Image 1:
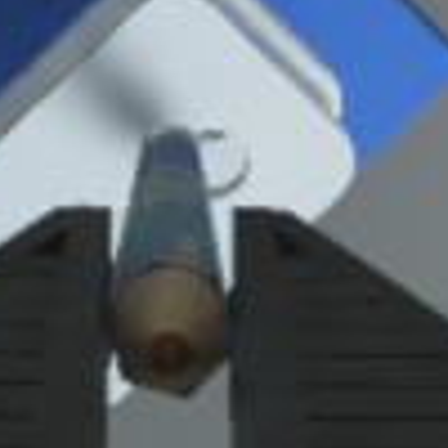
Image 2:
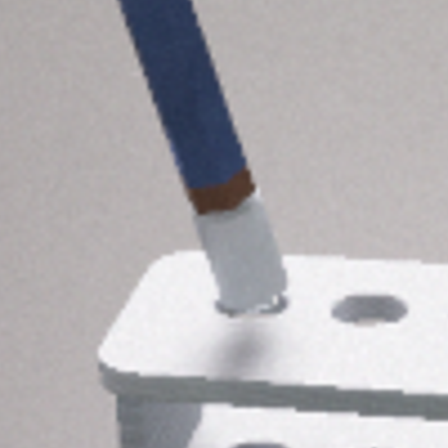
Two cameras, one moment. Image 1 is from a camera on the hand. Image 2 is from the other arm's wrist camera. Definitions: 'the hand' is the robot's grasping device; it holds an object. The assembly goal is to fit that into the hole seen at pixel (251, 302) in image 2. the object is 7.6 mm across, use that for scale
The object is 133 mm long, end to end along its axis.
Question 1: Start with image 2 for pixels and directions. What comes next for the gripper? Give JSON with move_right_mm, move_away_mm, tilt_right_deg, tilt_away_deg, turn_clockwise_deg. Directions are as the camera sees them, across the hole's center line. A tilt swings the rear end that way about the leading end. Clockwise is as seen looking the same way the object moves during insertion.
{"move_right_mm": -0.7, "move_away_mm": 4.8, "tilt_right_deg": 14, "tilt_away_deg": 9, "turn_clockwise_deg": 0}

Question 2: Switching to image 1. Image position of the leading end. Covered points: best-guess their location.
[172, 157]

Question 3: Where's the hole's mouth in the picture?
[211, 164]

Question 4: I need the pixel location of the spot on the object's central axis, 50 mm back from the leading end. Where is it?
[171, 200]

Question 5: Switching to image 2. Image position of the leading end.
[257, 296]

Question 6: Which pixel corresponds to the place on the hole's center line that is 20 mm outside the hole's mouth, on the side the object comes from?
[245, 131]

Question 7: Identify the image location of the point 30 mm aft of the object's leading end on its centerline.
[175, 61]

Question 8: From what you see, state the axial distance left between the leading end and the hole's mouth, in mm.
2.9 mm

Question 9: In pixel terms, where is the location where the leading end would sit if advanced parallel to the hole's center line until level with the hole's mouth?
[258, 320]

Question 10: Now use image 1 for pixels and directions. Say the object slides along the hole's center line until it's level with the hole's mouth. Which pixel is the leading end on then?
[172, 148]
